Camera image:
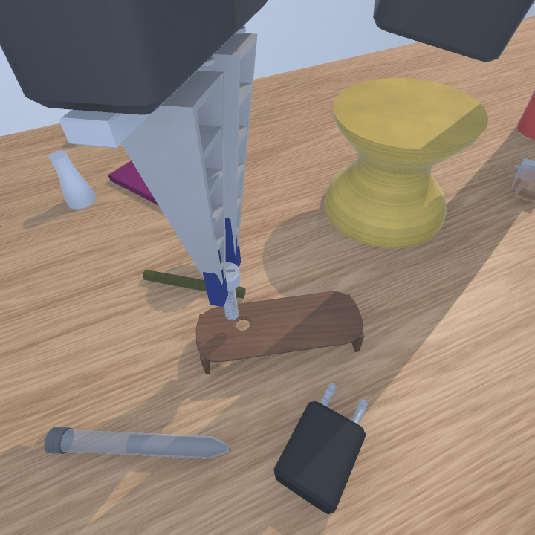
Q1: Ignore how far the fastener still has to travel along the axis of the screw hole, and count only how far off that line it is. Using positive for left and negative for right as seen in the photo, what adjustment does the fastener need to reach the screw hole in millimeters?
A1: -5 mm
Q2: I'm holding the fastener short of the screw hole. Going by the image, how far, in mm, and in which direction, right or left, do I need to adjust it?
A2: 5 mm, right
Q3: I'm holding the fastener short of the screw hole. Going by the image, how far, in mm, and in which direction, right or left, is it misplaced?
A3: 5 mm, left
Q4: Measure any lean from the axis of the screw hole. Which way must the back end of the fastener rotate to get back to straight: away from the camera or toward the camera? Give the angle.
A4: Toward the camera, 3°
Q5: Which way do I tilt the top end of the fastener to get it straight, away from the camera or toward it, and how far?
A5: Toward the camera, 3 degrees
